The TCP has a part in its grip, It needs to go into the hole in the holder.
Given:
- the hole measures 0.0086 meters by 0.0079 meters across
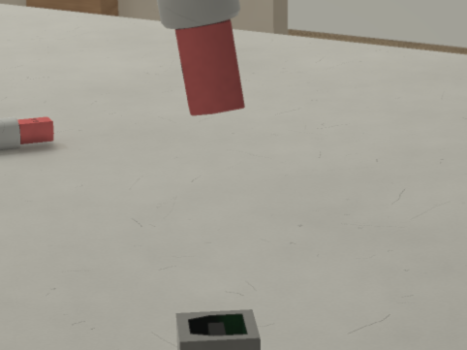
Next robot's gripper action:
Swing the part's back end 8° right, pivoting on its tip. Move the part 1 mm left and 3 mm toward the camera. Then slide it straight in.
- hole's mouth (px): (217, 325)
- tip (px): (216, 107)
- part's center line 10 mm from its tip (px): (203, 34)
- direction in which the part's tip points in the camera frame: [0.18, 0.93, 0.33]

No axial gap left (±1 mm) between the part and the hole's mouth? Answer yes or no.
no
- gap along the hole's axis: 30 mm
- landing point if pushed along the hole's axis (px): (222, 318)
